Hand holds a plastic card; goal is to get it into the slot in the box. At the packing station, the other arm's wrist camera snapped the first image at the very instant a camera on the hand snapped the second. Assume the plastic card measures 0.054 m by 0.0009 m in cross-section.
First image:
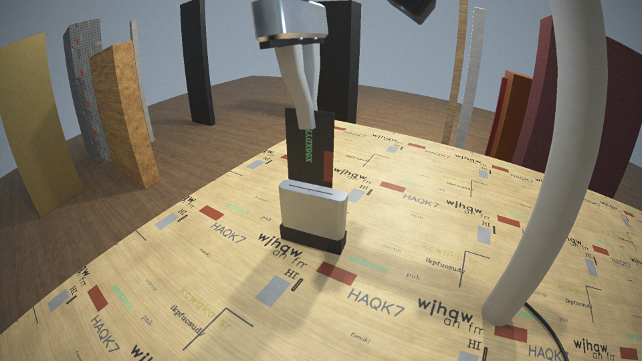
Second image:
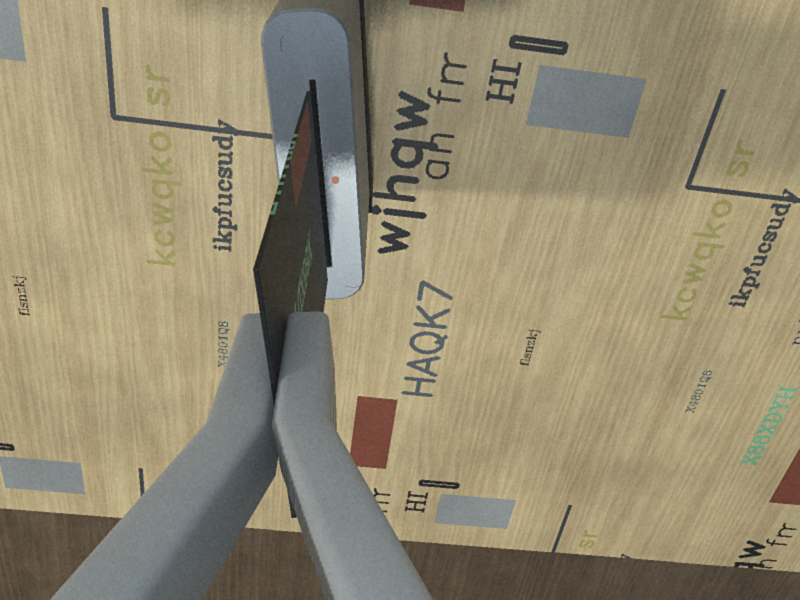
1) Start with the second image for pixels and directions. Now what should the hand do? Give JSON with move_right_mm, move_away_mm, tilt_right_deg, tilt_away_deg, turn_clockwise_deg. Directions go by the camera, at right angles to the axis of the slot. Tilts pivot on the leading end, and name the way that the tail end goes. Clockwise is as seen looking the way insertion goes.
{"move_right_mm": 0.3, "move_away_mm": -0.1, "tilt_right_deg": 0, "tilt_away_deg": 0, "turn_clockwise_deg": 0}

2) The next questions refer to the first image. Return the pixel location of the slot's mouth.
(309, 189)

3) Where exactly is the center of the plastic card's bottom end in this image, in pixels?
(309, 183)

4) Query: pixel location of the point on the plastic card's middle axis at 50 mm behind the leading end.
(309, 142)

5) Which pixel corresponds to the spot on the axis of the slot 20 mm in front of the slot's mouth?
(309, 174)

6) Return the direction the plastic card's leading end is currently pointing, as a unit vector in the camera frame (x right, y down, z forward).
[-0.01, 0.86, 0.52]

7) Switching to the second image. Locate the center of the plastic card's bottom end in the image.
(318, 192)

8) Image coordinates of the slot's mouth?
(321, 180)

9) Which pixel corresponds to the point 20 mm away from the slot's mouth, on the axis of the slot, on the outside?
(315, 213)

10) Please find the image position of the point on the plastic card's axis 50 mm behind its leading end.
(298, 293)

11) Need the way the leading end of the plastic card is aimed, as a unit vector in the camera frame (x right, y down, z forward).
[-0.01, -0.54, 0.84]

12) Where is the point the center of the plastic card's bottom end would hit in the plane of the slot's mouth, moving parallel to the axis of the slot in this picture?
(320, 180)

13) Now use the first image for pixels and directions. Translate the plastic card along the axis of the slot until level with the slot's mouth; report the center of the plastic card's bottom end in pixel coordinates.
(309, 189)
